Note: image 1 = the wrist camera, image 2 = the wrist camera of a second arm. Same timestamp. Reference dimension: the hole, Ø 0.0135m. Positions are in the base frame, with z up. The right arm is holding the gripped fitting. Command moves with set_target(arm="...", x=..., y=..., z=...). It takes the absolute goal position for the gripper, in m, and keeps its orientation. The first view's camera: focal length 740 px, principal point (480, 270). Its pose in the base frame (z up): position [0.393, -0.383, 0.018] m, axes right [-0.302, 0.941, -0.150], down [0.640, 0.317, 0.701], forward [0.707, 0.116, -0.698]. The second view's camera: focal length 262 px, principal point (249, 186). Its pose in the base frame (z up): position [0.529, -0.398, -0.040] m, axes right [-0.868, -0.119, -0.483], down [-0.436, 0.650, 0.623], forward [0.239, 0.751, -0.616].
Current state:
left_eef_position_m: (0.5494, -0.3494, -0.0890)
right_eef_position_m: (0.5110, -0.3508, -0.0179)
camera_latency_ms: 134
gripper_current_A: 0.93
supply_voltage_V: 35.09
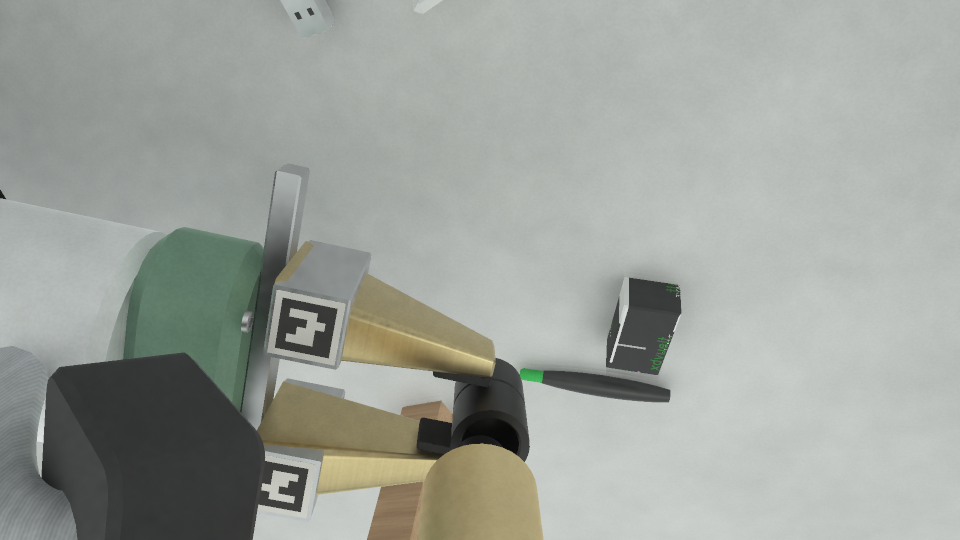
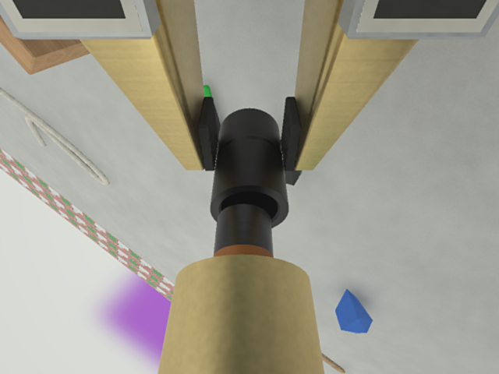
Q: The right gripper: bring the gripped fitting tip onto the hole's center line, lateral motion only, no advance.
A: set_target(arm="right", x=0.5097, y=-0.3488, z=-0.0186)
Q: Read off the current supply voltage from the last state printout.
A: 35.09 V
